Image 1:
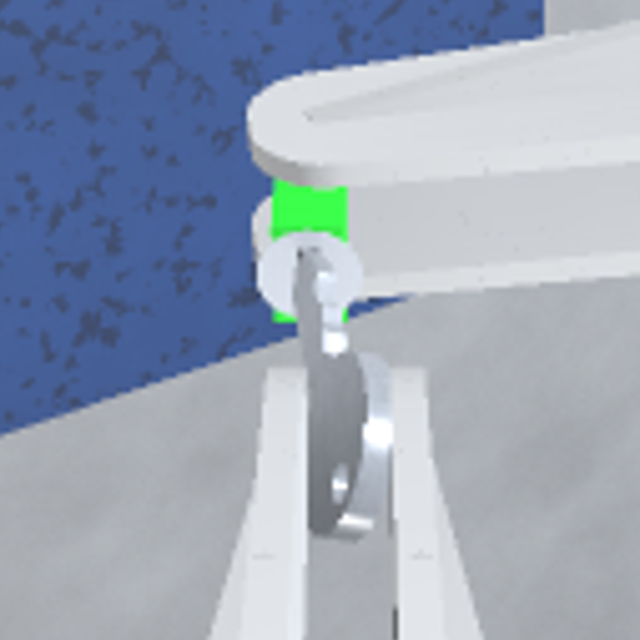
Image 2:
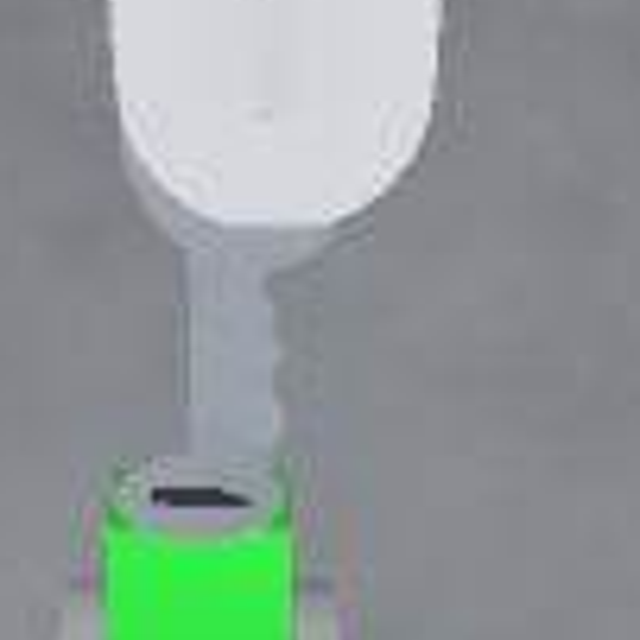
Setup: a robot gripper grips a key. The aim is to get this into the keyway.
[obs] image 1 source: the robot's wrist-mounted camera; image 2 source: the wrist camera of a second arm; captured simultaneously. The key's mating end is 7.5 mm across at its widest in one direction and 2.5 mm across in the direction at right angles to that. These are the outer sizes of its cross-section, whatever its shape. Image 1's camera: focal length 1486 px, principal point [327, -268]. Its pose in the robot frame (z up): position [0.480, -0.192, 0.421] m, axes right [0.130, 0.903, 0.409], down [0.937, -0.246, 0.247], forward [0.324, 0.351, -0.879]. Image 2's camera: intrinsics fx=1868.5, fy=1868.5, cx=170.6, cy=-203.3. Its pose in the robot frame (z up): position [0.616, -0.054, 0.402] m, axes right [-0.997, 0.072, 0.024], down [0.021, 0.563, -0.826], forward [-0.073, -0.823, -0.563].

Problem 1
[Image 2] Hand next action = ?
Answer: Swing the key's back end 10° away from the camera, pivoting on its tip. Roll it 23° counterclockwise, as seen from its back end. Shift the key 3 mm left. Then push it straight in.
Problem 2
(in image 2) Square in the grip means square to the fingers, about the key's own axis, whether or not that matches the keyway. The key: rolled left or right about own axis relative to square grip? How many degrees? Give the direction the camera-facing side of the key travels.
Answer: left, 23°
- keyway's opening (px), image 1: [309, 275]
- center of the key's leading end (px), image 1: [309, 258]
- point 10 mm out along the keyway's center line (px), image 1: [306, 331]
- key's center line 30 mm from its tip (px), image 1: [347, 444]
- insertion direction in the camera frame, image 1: [0.02, -0.33, 0.94]
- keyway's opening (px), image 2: [200, 496]
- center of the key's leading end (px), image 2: [241, 485]
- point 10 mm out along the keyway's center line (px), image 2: [199, 378]
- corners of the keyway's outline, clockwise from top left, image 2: [151, 487], [249, 487], [249, 506], [149, 505]
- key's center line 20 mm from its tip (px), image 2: [240, 266]
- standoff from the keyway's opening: 1 mm
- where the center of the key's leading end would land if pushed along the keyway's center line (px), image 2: [241, 497]
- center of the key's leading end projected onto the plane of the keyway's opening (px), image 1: [309, 253]
